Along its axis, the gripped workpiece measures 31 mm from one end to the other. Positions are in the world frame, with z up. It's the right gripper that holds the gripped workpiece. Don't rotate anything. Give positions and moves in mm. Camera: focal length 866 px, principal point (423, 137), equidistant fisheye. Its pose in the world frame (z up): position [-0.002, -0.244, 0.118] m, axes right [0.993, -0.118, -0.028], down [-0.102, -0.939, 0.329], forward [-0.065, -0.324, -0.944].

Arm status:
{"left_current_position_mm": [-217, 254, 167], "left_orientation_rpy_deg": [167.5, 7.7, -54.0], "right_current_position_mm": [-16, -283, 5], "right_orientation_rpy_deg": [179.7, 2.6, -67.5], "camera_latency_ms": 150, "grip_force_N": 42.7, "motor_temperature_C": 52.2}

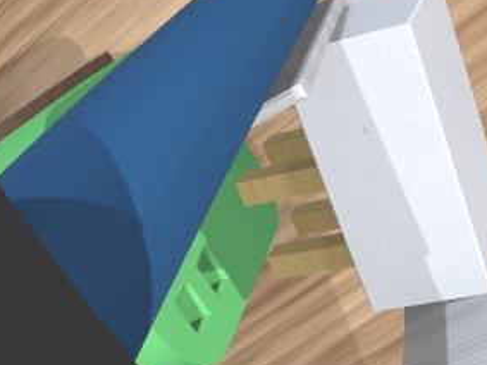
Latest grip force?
42.7 N

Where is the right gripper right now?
[-16, -283, 5]

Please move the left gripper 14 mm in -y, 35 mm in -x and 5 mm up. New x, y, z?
[-252, 240, 172]

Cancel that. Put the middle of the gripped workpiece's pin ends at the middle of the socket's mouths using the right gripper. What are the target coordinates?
[-34, -292, 3]
